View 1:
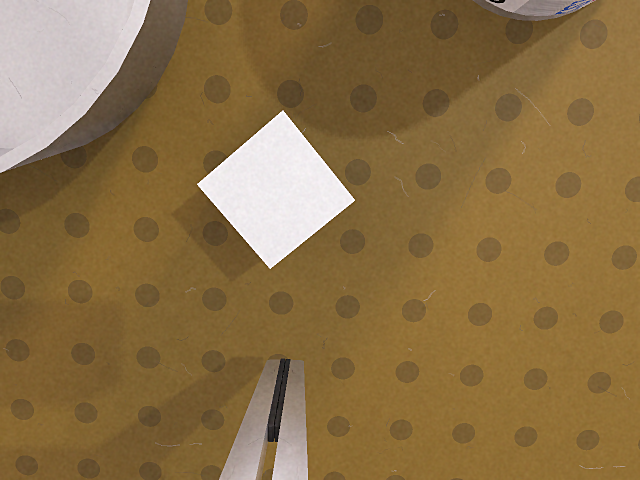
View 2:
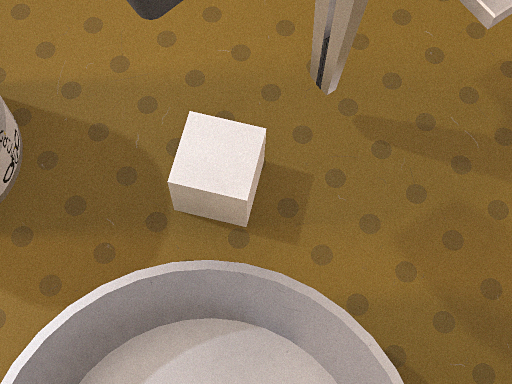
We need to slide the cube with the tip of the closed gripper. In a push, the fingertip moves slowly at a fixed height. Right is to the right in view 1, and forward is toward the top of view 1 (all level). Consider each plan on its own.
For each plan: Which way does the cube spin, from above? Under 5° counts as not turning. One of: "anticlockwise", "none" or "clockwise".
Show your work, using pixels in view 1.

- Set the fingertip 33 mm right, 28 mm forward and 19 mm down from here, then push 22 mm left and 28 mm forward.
Center of mass: (281, 188)
Path: (380, 266) to (319, 187)
Looking along the push, its line passes 10 mm right of the center of mass.
Pushing on the right turns it counterclockwise.
Answer: anticlockwise

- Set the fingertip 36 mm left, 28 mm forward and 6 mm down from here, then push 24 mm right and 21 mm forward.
Center of mass: (281, 188)
Path: (174, 278) to (247, 214)
Looking along the push, its line passes 1 mm left of the center of mass.
That leaves almost no lever to turn it.
Answer: none
